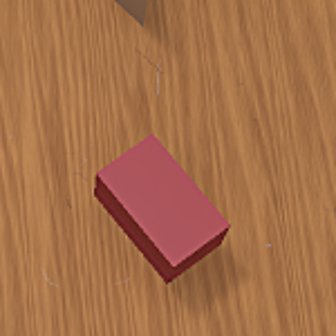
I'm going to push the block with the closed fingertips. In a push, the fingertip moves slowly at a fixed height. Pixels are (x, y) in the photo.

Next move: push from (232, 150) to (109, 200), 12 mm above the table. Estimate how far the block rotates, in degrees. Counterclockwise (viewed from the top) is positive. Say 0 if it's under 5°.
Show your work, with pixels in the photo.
In the photo, it goes mostly left.
The center of mass is at (159, 209).
The push's line passes above the center of mass.
Pushing left, above the center of mass, turns it counterclockwise.
Answer: 54
